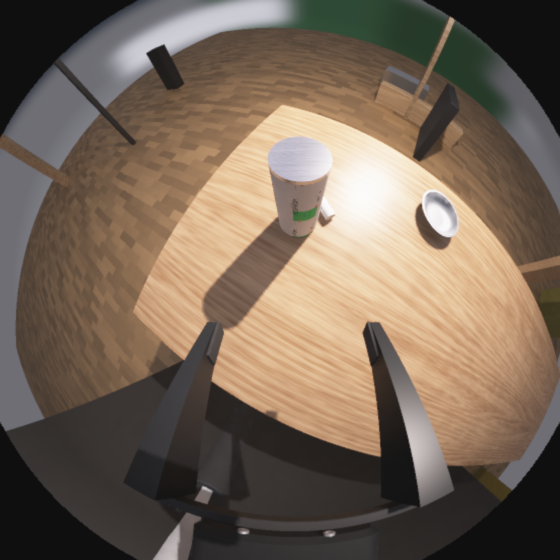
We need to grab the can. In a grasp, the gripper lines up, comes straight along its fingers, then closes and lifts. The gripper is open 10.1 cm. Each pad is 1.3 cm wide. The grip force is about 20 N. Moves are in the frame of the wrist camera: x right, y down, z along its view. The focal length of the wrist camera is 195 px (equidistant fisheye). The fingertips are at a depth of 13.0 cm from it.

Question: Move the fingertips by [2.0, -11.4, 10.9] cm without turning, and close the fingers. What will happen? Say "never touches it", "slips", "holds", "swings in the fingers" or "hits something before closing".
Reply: holds

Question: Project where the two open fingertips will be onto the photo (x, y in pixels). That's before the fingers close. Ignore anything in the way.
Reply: [263, 217] and [341, 217]

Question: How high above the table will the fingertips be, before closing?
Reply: 2.9 cm
